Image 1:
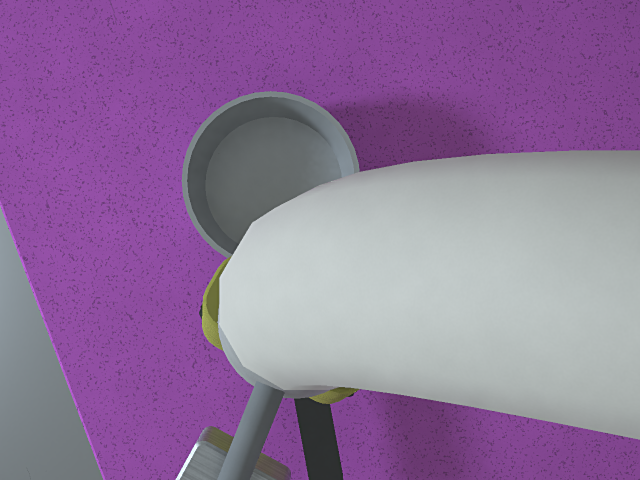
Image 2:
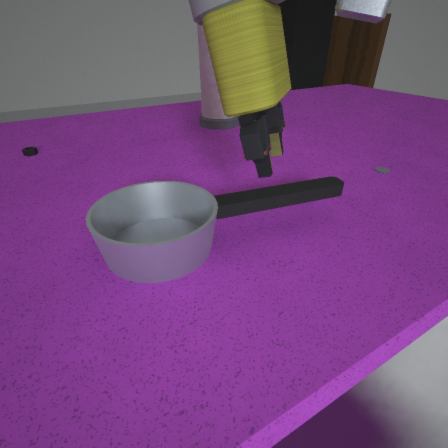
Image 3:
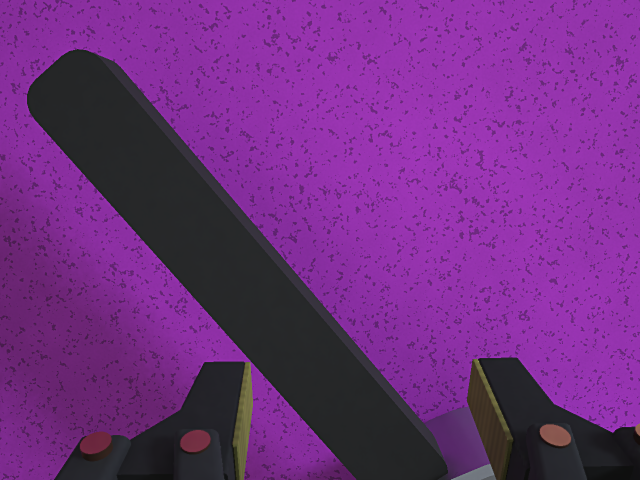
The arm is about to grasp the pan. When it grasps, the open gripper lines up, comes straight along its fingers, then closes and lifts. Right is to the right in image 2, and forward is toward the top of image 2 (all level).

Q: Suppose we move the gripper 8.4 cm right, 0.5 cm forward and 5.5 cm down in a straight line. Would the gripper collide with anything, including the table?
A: Yes

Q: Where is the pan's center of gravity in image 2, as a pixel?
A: [172, 229]
